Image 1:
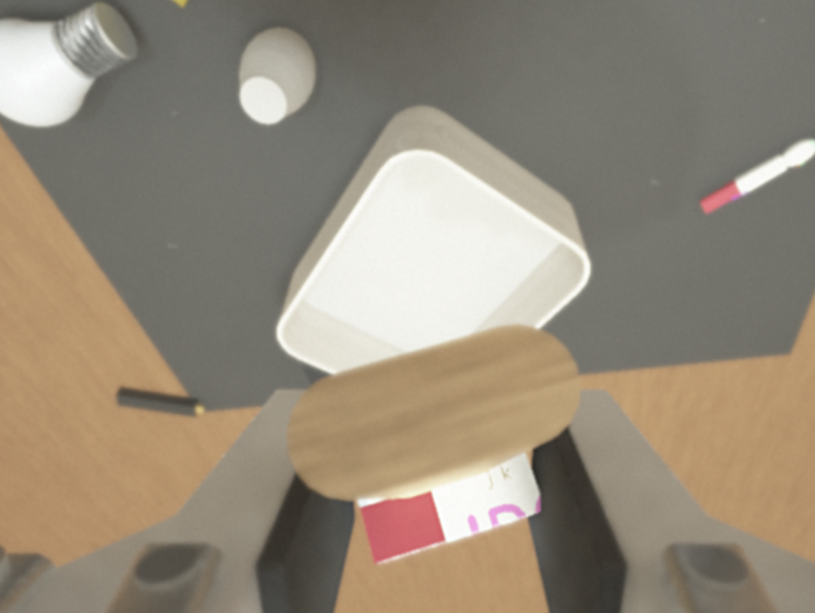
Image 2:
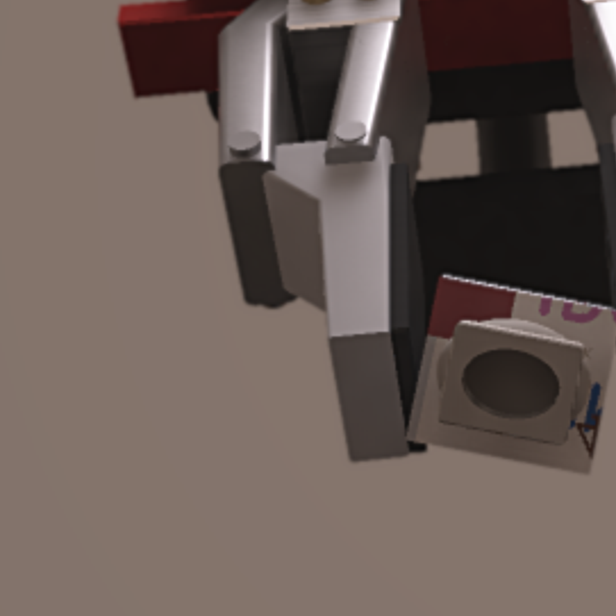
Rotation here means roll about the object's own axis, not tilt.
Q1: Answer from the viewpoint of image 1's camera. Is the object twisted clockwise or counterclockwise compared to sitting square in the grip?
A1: counterclockwise

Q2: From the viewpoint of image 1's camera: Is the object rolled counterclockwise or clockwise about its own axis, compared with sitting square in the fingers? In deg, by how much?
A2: counterclockwise, 17°

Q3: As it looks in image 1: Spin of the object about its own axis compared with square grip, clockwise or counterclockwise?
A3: counterclockwise
